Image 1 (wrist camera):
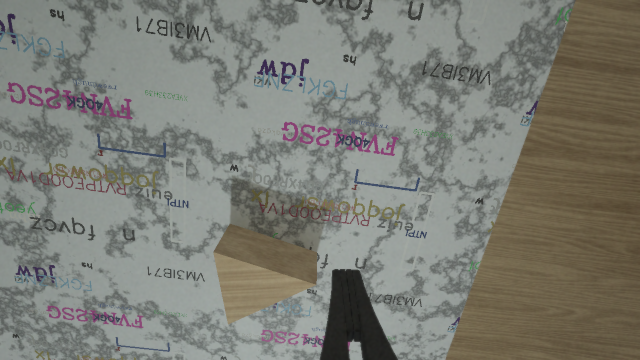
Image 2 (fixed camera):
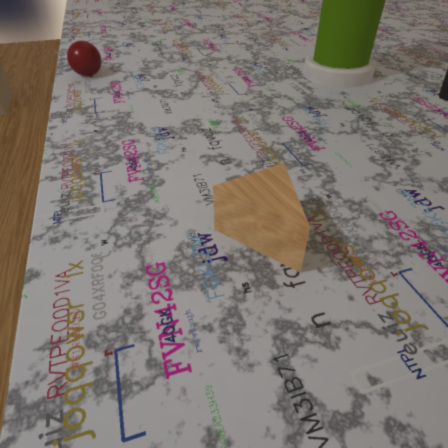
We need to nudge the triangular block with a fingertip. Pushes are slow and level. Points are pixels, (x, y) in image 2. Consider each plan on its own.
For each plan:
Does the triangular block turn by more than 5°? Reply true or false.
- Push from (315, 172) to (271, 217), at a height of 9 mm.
true
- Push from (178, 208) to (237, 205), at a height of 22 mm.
true
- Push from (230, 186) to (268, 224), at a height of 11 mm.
false
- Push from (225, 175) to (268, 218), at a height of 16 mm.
false
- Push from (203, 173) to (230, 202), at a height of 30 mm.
true
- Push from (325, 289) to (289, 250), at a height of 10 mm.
false
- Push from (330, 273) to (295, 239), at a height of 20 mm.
false
